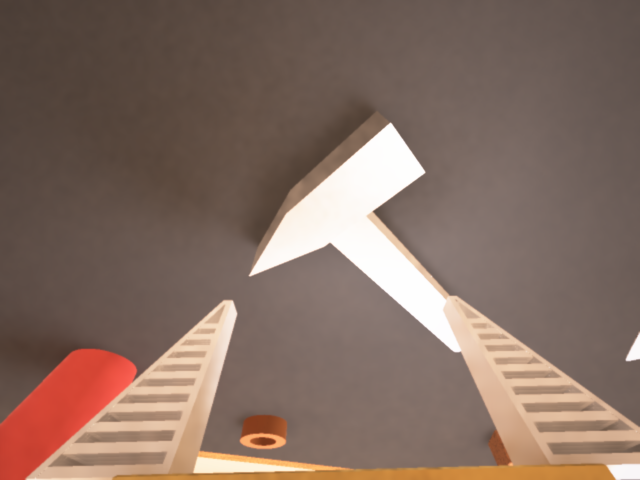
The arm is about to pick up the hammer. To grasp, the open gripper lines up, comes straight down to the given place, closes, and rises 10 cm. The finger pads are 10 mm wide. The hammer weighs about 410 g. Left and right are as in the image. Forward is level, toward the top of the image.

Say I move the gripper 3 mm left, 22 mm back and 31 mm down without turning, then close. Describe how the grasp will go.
A finger hits the hammer on the way in.
